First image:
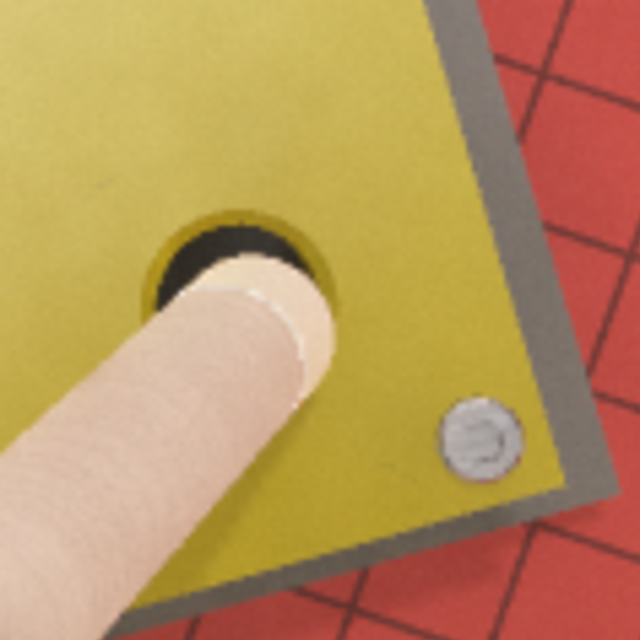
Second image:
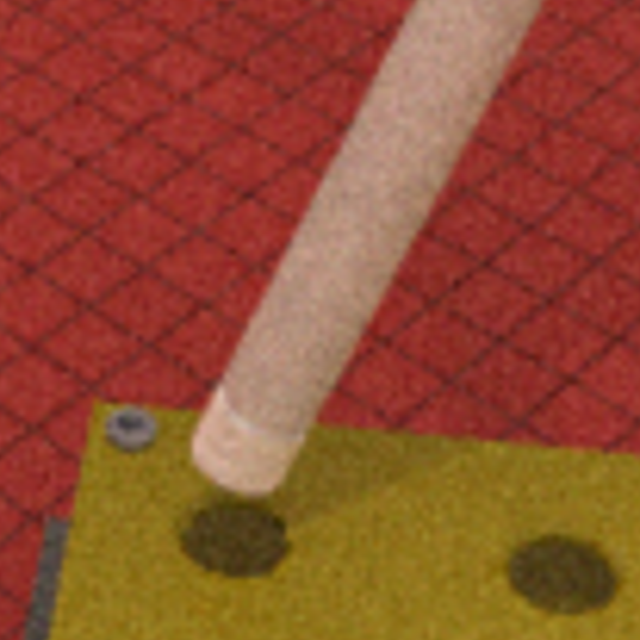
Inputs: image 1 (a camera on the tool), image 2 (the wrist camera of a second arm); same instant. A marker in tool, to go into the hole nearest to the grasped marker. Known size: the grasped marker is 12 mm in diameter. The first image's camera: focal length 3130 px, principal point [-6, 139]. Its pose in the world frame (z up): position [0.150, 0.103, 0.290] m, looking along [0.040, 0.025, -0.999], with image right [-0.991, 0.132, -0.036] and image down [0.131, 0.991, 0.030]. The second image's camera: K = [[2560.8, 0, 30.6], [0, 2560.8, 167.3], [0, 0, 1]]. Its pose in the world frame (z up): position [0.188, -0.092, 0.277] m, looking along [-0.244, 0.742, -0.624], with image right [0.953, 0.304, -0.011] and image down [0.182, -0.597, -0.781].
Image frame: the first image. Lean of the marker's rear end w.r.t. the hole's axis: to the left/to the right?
Left

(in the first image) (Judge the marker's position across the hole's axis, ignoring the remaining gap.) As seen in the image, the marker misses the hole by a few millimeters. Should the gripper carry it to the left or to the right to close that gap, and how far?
To the left, 1.1 mm

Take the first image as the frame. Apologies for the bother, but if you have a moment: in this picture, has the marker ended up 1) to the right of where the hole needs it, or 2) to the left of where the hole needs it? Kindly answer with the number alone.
1

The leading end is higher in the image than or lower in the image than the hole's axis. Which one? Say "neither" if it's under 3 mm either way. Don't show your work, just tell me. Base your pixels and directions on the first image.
neither

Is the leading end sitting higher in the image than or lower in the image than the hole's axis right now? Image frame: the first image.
Lower

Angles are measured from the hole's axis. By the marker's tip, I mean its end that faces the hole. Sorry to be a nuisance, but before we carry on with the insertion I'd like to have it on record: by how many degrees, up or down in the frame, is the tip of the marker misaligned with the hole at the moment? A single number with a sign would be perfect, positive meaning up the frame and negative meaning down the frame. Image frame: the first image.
+10°
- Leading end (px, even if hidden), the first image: [259, 329]
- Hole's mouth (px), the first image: [239, 307]
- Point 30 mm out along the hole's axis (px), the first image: [256, 343]
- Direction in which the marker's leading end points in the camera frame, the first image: [0.32, -0.19, 0.93]
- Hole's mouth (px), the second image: [236, 533]
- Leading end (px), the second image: [234, 463]
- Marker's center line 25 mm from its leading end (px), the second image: [312, 315]
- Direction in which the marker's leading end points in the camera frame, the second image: [-0.32, 0.76, 0.57]
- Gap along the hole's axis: 11.1 mm
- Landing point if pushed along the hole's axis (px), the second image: [231, 526]
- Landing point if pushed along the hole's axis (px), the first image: [252, 316]
